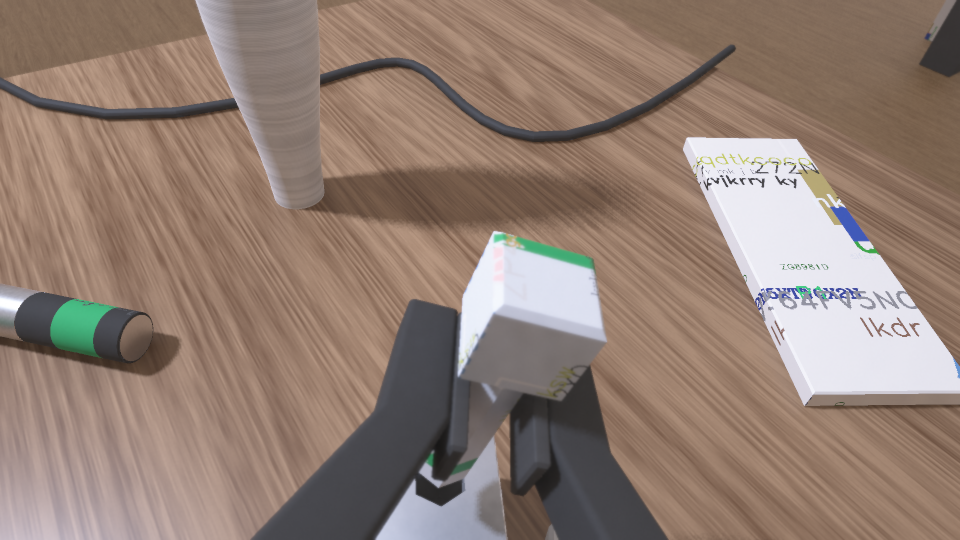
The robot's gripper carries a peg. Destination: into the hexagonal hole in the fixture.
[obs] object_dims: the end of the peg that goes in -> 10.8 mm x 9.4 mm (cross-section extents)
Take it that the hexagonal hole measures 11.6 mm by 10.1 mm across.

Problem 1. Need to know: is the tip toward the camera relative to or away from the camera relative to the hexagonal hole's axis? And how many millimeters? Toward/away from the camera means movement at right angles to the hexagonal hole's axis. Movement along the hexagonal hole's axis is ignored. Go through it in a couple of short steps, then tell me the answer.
Tip at (440, 460), hexagonal hole at (439, 478)
Gap along the axis ≈ 14.7 mm
Pushed straight in, it lands at (441, 494)
Its miss has a component of 16.0 px toward the camera
Scale that way ≈ 4.72 px/mm
Offset = 16.0 / 4.72 = 3.4 mm
So: Toward, 3.4 mm
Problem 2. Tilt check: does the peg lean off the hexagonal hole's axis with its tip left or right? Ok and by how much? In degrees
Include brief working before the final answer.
Tip at (440, 460)
50 mm back along its center line: (549, 280)
If it were straight, that would be at (439, 270)
The difference has a component of 111.7 px right
At about 7.77 px/mm, that's 111.7 / 7.77 = 14.4 mm
Its rear end leans asin(14.4 / 50) = 17° that way, so its tip points left
So: Left, 17°
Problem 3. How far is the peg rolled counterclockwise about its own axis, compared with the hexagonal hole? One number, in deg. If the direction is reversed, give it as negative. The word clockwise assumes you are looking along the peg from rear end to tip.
-7
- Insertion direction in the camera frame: [-0.04, 0.70, 0.71]
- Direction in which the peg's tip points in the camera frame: [-0.33, 0.68, 0.66]
